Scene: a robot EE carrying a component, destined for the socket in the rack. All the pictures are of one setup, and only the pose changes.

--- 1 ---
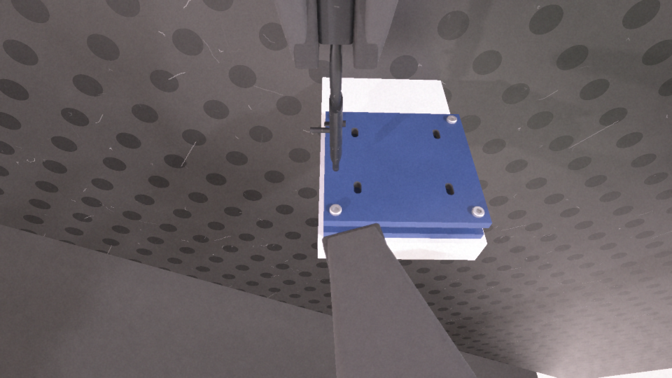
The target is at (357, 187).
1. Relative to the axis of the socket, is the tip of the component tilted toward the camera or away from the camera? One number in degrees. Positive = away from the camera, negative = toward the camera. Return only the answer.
2

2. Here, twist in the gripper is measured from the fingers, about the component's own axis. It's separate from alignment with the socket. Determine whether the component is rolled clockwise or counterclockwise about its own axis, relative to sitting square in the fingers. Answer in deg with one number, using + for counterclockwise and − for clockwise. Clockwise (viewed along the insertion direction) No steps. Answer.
-2

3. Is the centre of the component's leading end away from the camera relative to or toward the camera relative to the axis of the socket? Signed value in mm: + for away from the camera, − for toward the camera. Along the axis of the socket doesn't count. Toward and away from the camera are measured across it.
5.4

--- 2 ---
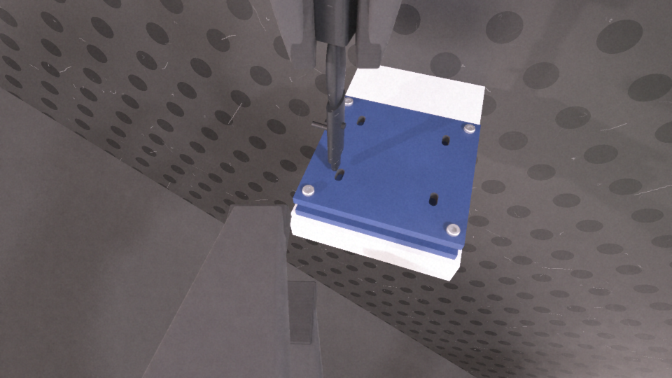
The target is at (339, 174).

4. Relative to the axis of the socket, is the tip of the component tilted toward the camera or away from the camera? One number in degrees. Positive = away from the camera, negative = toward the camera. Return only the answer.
0

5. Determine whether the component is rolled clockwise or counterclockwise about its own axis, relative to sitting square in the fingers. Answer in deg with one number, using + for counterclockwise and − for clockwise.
-22

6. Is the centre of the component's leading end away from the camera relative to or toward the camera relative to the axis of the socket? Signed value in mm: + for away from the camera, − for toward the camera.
3.2

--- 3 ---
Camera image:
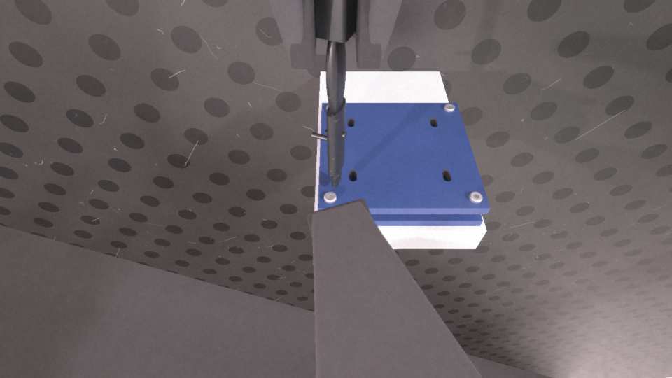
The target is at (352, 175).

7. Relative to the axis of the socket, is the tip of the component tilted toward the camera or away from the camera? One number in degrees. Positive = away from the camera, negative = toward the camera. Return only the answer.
-6

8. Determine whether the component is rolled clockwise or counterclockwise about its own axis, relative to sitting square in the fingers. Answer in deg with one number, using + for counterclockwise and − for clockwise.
-22

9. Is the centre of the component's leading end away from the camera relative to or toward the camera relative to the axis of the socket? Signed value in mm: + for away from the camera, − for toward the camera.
-7.4

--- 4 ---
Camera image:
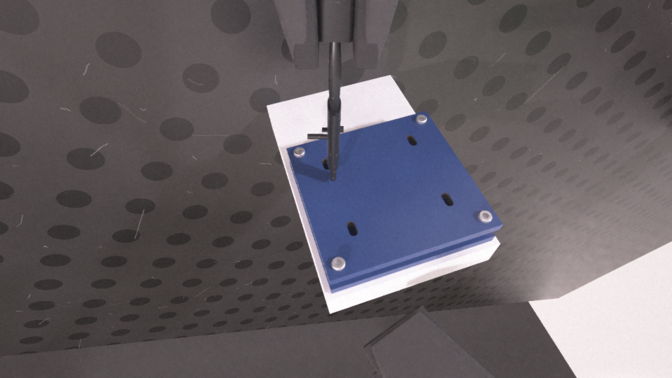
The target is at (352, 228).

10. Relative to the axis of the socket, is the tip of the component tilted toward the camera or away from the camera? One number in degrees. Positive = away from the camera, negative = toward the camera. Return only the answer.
-5

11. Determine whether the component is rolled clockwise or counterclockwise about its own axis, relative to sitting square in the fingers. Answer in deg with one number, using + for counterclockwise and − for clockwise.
0

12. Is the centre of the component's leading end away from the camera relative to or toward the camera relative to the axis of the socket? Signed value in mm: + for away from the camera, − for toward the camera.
26.9

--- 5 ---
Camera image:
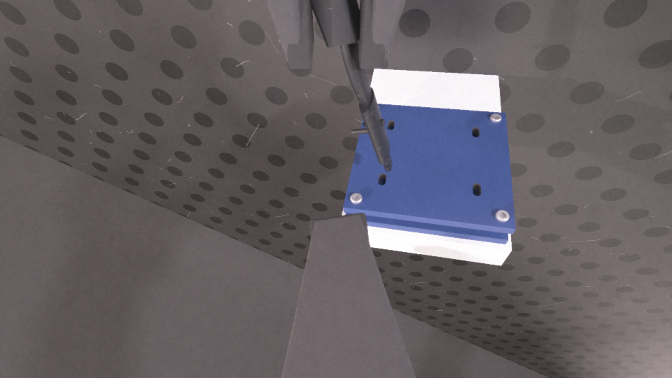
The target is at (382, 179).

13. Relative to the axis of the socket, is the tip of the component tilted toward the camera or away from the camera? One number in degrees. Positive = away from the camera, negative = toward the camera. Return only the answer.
0

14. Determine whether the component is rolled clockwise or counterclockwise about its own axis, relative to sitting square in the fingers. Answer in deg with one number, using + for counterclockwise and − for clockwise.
-12

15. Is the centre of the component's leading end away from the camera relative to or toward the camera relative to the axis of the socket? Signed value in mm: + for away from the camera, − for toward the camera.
-1.9

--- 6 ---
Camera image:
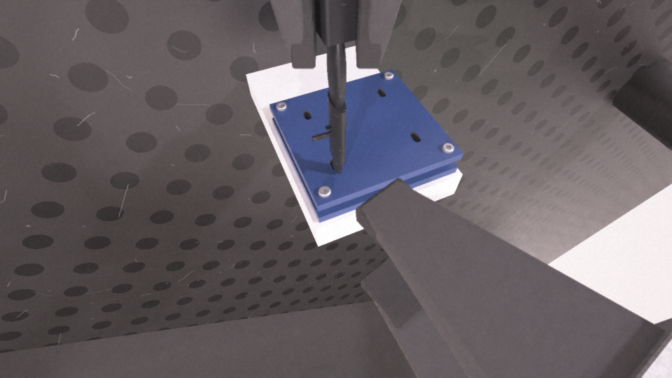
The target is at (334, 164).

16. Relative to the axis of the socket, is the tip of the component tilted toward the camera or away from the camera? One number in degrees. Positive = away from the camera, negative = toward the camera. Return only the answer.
0

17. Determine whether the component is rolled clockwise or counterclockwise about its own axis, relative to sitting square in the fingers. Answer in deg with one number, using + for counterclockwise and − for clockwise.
21

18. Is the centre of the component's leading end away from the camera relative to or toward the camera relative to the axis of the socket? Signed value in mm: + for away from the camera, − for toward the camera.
-3.8

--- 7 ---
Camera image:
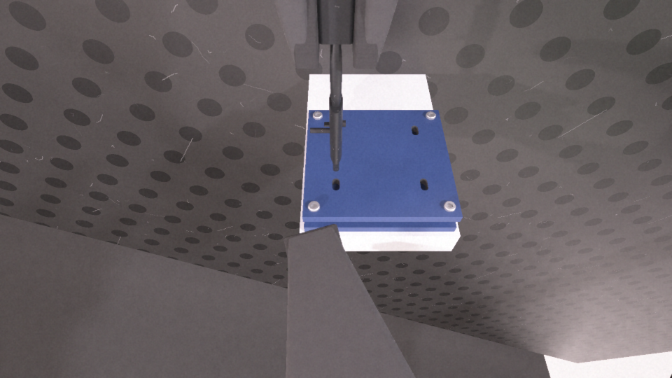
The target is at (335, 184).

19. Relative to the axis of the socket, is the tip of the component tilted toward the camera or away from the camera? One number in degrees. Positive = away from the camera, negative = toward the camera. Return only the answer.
0

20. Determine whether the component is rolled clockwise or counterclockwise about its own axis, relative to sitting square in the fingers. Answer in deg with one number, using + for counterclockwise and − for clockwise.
0

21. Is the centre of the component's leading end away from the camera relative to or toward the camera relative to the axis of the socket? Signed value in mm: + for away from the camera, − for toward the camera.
0.0

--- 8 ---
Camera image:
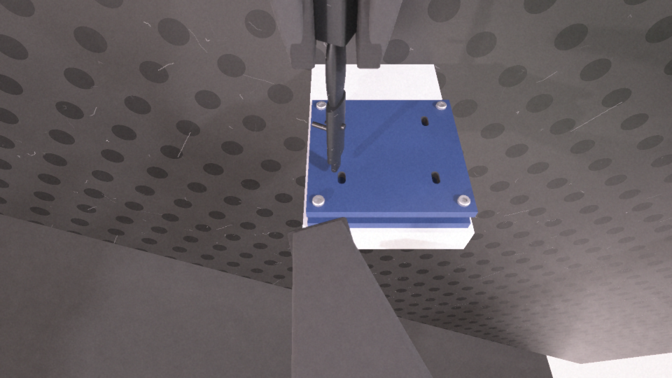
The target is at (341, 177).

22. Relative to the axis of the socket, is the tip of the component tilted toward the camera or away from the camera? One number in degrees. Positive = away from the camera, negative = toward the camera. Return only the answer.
-1

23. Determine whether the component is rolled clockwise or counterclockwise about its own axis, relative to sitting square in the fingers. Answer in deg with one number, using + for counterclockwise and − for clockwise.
-24

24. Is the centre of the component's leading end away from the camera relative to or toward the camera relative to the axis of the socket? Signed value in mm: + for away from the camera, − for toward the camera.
3.2
